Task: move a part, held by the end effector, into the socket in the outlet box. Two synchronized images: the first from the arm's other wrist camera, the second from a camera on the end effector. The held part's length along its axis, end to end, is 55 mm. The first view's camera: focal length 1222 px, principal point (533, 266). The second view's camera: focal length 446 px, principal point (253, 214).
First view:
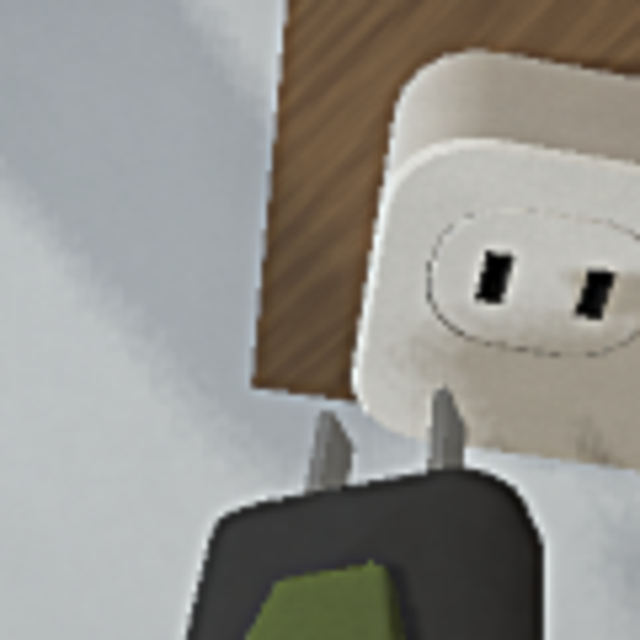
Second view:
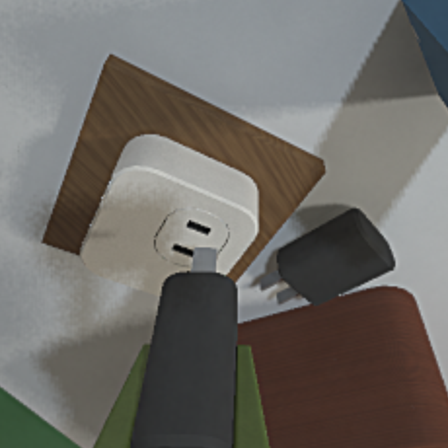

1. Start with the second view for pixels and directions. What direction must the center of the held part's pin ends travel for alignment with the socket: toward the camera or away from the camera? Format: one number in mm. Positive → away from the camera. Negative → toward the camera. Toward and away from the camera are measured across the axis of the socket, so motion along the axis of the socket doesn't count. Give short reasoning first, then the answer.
The second view: tip at (207, 264), socket at (191, 239)
The first view: tip at (393, 416), socket at (545, 286)
Let g be the gap along the axis, d the offset away from the second view's camera, and s the offset to the right in the second view
s ≈ 6.0 mm
In the second view it looks 6.4 mm out along the axis: 0.7 g + 0.71 d - 0.02 s = 6.4
In the first view it looks -16.2 mm across the axis (right is positive): 0.99 d - 0.12 s = -16.2
Solving: g = 25.2 mm, d = -15.6 mm
So: 15.6
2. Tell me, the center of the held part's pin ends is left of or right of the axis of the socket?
Right
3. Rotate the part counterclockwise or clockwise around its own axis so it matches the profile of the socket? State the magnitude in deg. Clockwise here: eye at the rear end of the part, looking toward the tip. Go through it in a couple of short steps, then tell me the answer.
Across its tip, its midline runs from (196, 264) to (218, 264)
Matched to the socket, that would run from (196, 260) to (216, 268)
So it's rolled about 28° counterclockwise
So: Clockwise, 28°
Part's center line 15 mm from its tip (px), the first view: (379, 532)
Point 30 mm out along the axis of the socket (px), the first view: (546, 477)
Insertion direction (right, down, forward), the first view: [0.00, -0.65, 0.76]
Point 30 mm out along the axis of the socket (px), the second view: (180, 309)
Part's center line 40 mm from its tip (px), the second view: (192, 399)
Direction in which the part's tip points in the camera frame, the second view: [0.00, -0.65, 0.76]
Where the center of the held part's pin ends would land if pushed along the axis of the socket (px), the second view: (213, 208)
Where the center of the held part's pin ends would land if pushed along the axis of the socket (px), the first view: (411, 262)
